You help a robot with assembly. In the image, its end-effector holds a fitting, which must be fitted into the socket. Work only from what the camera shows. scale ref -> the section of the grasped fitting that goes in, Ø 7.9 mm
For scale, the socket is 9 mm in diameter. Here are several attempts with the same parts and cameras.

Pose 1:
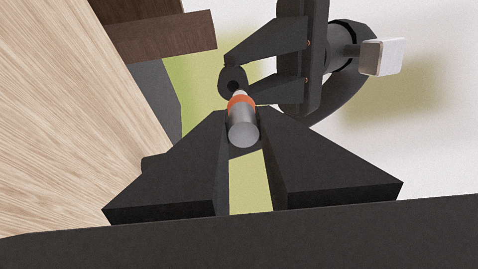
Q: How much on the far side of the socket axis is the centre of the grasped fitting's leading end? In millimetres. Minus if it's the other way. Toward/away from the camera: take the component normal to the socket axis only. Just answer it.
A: 3
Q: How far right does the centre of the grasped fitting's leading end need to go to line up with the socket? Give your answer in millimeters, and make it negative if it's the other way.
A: -5
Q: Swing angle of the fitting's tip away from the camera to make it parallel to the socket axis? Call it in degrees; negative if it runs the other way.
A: 3
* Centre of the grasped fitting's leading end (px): (239, 93)
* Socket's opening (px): (233, 86)
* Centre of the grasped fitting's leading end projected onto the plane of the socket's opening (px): (239, 89)

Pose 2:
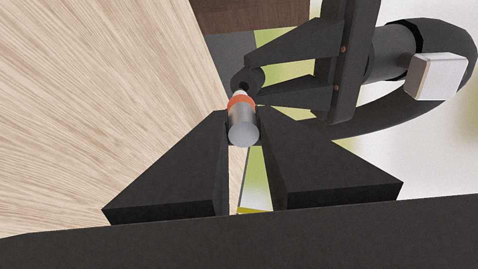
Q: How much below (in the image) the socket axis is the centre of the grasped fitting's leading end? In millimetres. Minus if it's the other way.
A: -4
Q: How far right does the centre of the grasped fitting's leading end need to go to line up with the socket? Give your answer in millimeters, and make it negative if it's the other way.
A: -5
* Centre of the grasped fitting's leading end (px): (239, 93)
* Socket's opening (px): (243, 86)
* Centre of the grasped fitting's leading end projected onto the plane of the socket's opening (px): (249, 83)

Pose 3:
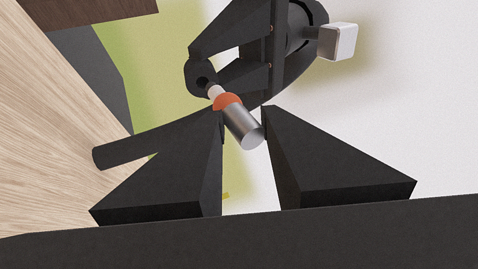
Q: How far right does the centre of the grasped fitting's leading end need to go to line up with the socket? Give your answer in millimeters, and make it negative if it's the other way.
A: -4
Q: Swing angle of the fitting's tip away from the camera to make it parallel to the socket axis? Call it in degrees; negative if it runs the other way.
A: 10
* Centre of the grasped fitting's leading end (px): (210, 86)
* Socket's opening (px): (202, 82)
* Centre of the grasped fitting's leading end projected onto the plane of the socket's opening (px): (208, 81)

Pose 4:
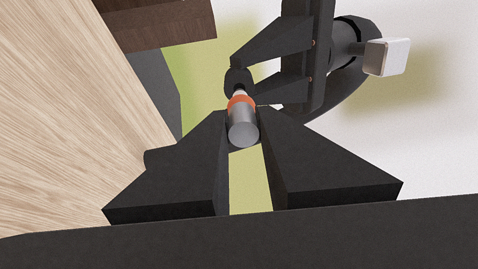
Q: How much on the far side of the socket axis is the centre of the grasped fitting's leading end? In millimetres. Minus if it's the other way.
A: 0
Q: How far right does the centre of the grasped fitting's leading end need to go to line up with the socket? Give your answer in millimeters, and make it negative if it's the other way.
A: 0
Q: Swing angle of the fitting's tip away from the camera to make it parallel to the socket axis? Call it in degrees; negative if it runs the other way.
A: 0
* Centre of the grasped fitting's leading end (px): (239, 93)
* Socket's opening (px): (239, 88)
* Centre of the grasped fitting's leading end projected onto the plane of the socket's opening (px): (239, 88)

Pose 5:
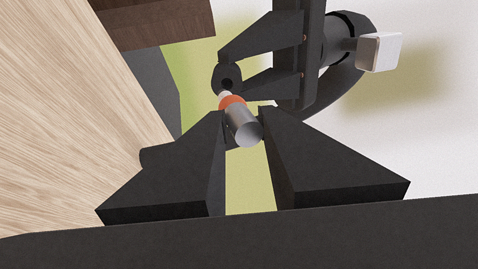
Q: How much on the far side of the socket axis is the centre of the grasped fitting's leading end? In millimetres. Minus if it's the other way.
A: 4
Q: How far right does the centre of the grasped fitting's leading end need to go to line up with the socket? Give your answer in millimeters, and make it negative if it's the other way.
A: 3
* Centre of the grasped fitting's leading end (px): (222, 94)
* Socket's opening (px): (226, 84)
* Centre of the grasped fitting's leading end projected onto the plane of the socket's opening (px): (223, 89)

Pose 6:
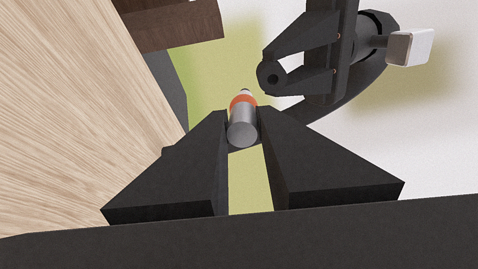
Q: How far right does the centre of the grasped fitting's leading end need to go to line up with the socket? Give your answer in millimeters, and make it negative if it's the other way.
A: 23
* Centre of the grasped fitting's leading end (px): (245, 93)
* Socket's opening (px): (272, 79)
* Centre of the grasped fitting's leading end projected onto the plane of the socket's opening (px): (243, 82)

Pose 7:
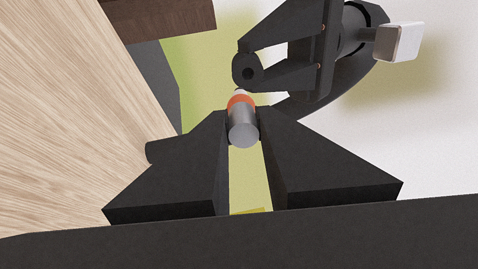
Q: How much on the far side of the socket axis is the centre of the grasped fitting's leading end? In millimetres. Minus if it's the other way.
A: 9
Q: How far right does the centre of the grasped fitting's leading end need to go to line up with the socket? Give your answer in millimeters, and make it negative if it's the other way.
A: 8
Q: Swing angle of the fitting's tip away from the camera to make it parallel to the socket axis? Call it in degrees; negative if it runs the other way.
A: 0
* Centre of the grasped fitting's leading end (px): (239, 92)
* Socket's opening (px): (247, 73)
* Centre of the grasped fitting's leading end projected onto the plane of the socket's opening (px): (239, 86)

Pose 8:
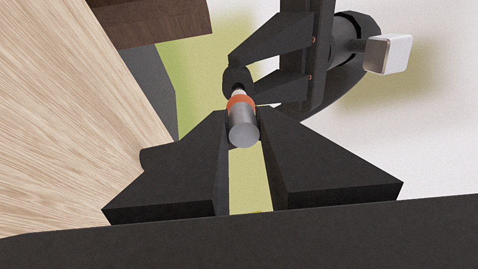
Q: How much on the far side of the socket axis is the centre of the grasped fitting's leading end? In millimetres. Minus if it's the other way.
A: 1
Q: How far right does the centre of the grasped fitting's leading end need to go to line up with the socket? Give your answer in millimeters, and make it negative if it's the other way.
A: 0
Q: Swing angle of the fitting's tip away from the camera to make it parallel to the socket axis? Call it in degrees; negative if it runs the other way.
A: 0
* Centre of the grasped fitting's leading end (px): (238, 92)
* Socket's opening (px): (238, 88)
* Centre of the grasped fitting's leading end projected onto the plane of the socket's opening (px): (238, 90)
